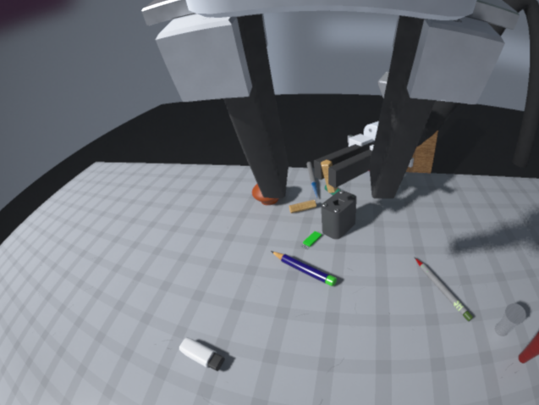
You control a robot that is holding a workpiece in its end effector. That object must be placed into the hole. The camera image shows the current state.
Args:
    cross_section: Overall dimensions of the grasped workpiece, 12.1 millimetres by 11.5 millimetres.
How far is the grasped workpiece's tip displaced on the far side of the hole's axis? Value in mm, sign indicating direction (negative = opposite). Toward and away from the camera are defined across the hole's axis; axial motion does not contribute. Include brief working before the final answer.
Tip at (332, 190), hole at (338, 202)
Gap along the axis ≈ 22.5 mm
Pushed straight in, it lands at (332, 205)
Its miss has a component of 3.4 px closer to the camera
Scale that way ≈ 0.48 px/mm
Offset = 3.4 / 0.48 = 7.1 mm
Answer: -7.1

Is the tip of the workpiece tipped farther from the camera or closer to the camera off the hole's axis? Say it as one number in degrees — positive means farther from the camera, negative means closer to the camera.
5

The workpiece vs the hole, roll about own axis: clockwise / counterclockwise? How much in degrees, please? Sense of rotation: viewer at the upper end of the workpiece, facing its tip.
Can't tell exactly from this view: probably between 30° clockwise and 11° counterclockwise. A closer look or another angle would help.

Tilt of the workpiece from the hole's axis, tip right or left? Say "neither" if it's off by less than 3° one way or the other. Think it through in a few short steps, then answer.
Tip at (332, 190)
30 mm back along its center line: (327, 169)
If it were straight, that would be at (332, 167)
The difference has a component of 4.7 px left
At about 0.91 px/mm, that's 4.7 / 0.91 = 5.2 mm
Its upper end leans asin(5.2 / 30) = 10° that way, so its tip points right
Answer: Right
